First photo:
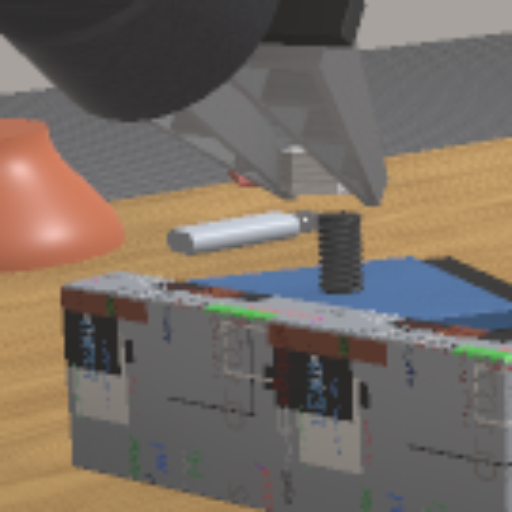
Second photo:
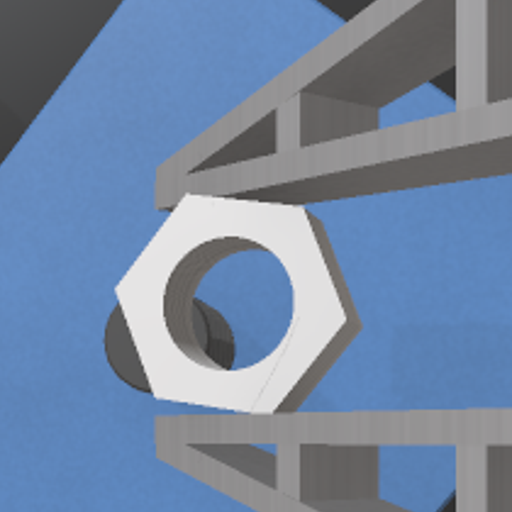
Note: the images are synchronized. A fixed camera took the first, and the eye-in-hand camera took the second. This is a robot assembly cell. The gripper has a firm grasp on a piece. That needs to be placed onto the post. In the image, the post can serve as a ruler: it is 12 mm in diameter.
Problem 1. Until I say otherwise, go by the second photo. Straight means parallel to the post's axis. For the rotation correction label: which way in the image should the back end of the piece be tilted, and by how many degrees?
Right, 5.5°

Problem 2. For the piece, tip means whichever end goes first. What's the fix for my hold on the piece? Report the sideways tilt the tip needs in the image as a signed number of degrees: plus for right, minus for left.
-5.5°

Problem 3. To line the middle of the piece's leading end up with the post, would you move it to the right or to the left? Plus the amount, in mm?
left, 11.2 mm

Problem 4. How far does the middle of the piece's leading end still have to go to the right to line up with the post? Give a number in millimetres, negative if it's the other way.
-11.2

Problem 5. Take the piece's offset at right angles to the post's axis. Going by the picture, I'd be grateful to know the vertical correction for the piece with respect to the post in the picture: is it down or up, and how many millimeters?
Down, 1.9 mm

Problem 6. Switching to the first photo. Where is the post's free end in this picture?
(339, 214)

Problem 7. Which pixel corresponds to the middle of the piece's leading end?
(321, 191)

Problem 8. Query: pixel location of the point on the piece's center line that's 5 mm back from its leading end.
(321, 171)

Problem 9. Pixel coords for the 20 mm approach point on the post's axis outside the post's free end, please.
(336, 136)

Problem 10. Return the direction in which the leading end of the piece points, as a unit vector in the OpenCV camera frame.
[-0.03, 0.98, 0.20]

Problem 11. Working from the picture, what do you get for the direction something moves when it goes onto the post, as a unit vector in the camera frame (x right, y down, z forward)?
[0.02, 0.96, 0.28]

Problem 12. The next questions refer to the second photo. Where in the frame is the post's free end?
(156, 338)

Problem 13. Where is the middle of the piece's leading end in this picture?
(252, 312)

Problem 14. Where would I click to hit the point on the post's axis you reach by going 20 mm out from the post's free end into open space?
(115, 324)

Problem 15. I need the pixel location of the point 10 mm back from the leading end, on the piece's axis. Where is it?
(228, 304)

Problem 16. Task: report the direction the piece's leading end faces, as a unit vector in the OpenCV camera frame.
[0.34, 0.00, 0.94]

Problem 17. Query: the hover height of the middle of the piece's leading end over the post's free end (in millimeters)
8.0 mm

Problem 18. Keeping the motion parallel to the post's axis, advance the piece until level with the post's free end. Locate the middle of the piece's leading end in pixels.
(261, 319)

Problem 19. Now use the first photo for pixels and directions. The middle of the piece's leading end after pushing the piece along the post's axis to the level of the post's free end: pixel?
(322, 223)

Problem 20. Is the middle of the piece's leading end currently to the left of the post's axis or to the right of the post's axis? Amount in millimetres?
left, 4.2 mm

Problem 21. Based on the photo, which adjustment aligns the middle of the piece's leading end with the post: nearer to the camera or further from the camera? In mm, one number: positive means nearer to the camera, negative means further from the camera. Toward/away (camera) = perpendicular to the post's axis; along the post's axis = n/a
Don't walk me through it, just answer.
-10.5

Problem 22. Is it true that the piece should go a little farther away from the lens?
Yes
